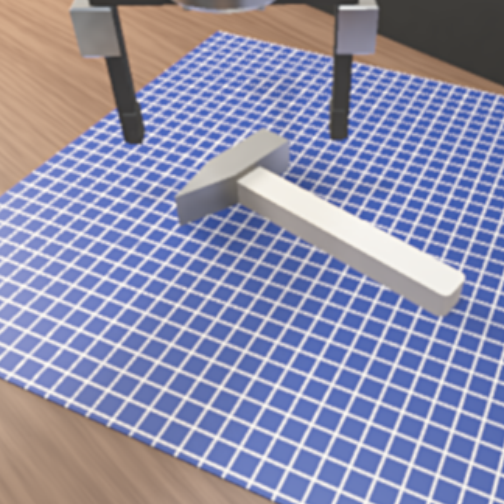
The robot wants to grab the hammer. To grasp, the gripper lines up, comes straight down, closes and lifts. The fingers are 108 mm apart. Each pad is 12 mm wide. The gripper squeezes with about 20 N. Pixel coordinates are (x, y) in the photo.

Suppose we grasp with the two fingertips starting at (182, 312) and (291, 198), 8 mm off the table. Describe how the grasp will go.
A finger hits the hammer on the way in.
